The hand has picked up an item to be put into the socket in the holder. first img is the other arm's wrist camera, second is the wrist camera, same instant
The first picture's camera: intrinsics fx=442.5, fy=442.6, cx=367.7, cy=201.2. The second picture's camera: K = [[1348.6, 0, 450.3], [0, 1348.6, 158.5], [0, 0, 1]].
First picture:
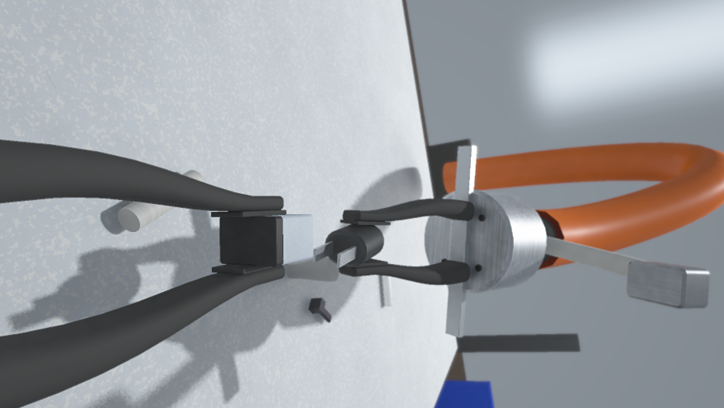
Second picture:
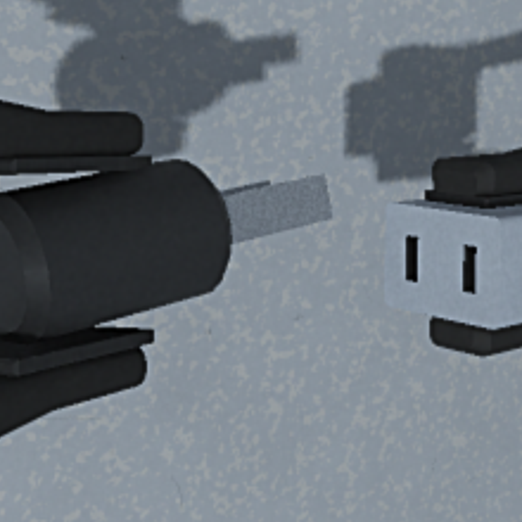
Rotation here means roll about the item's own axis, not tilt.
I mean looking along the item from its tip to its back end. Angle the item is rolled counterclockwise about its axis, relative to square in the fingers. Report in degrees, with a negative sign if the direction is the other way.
-5
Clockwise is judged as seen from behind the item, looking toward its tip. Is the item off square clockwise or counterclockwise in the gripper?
Counterclockwise
